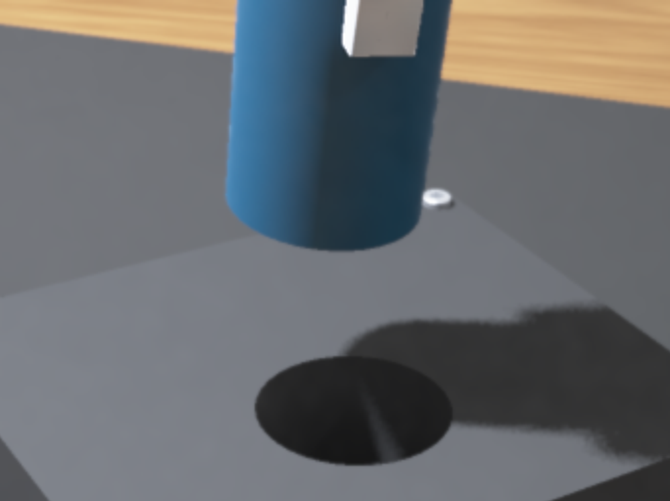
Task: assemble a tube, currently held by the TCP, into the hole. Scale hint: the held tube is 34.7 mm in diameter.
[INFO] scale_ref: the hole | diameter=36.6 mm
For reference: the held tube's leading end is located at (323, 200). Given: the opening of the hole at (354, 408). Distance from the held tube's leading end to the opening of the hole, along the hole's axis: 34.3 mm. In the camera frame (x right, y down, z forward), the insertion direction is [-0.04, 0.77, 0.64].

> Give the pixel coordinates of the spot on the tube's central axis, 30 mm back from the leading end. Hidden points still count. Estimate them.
(340, 36)

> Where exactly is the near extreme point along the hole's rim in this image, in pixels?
(352, 465)

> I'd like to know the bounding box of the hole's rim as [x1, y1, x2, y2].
[255, 356, 452, 465]

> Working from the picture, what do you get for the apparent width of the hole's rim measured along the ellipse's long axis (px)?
198 px

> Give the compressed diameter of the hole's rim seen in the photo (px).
109 px

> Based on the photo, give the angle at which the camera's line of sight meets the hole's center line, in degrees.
57 degrees

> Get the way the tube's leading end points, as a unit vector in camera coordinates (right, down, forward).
[-0.11, 0.74, 0.66]

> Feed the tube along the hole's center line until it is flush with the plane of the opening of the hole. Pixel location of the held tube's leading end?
(319, 366)

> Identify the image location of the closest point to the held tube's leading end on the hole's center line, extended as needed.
(361, 239)

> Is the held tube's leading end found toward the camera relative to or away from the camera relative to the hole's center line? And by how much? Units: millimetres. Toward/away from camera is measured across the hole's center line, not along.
away, 14 mm

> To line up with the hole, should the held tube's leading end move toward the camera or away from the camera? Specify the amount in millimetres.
toward, 14 mm

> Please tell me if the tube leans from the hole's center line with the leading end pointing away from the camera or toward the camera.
away

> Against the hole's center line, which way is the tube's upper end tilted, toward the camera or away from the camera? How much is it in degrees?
toward, 2 degrees
